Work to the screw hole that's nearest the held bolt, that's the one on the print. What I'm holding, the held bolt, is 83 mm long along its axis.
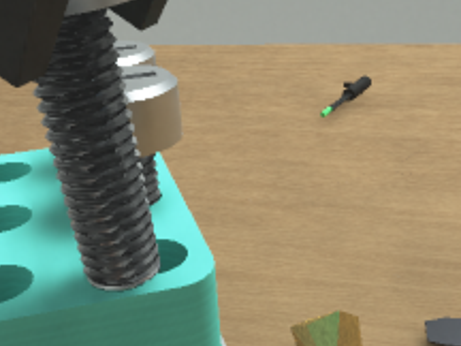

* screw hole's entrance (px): [150, 256]
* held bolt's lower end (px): [124, 271]
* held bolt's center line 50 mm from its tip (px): [76, 75]
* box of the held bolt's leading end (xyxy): [89, 253, 158, 291]
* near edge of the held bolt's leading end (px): [126, 290]
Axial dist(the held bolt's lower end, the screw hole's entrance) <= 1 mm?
yes
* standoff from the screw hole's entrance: 0.7 mm
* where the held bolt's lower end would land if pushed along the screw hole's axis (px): [124, 273]
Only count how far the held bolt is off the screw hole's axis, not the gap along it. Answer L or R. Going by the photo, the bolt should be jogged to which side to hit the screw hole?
R
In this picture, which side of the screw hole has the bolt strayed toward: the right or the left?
It has strayed toward the left.
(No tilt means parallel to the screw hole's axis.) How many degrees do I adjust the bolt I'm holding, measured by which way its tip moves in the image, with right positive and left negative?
-3°
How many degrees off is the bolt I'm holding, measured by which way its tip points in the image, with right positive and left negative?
3°
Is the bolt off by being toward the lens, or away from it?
Toward the lens, 7.5 mm.
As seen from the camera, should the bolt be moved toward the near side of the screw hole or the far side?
far
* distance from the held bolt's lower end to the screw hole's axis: 10.5 mm
